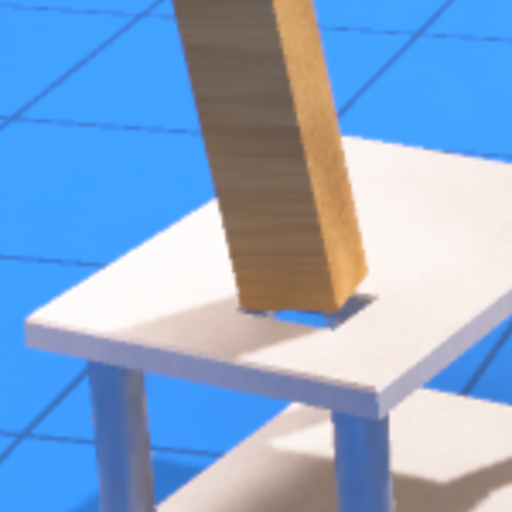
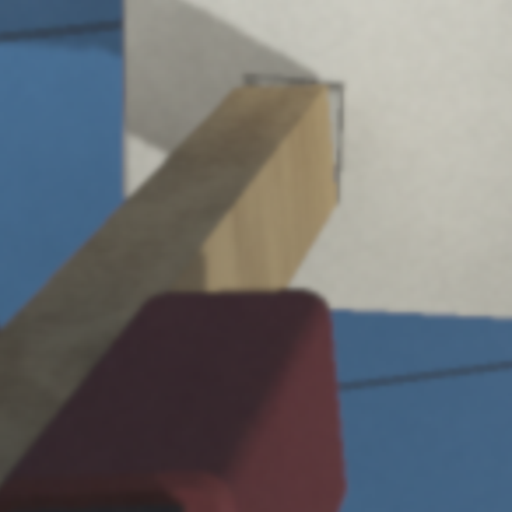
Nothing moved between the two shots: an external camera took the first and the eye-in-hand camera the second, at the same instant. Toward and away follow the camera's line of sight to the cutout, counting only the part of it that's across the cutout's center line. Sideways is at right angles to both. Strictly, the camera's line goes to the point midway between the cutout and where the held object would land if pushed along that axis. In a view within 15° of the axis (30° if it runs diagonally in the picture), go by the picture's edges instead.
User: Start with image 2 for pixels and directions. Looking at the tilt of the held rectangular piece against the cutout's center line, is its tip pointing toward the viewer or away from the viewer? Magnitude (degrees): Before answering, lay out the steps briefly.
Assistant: Tip at [288, 144]
20 mm back along its center line: [216, 239]
If it were straight, that would be at [243, 267]
The difference has a component of 18.0 px toward the viewer
At about 13.48 px/mm, that's 18.0 / 13.48 = 1.3 mm
Its back end leans asin(1.3 / 20) = 4° that way, so its tip points away from the viewer
So: away, 4°

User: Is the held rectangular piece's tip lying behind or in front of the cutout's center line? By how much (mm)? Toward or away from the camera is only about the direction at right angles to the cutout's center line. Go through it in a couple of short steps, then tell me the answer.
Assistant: Image 2: tip at [288, 144], cutout at [290, 140]
Image 1: tip at [306, 295], cutout at [307, 303]
Let g be the gap along the axis, d the offset away from image 2's camera, and s the offset to the right in image 2
s ≈ 0.0 mm
In image 2 it looks 0.3 mm out along the axis: 0.43 g + 0.9 d = 0.3
In image 1 it looks 0.8 mm out along the axis: 0.91 g - 0.32 d + 0.27 s = 0.8
Solving: g = 0.9 mm, d = -0.1 mm
So: in front, 0.1 mm

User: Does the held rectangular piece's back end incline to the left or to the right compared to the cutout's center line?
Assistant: left

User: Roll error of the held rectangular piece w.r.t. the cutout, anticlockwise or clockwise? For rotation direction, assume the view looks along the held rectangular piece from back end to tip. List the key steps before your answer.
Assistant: Across its tip, its midline runs from [248, 145] to [327, 143]
Matched to the cutout, that would run from [248, 140] to [327, 148]
So it's rolled about 8° anticlockwise
So: anticlockwise
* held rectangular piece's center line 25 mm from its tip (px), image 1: [252, 43]
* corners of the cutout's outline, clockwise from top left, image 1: [239, 309], [282, 279], [375, 297], [332, 328]
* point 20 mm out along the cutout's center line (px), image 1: [293, 98]
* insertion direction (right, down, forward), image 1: [0.01, 0.94, 0.34]
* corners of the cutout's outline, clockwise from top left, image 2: [243, 78], [339, 84], [334, 200], [241, 194]
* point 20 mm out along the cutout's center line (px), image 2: [245, 262]
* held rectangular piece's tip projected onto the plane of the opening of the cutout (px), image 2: [290, 139]
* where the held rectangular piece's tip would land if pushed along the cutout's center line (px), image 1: [306, 303]

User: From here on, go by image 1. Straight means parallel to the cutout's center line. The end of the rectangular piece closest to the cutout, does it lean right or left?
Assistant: It leans right.
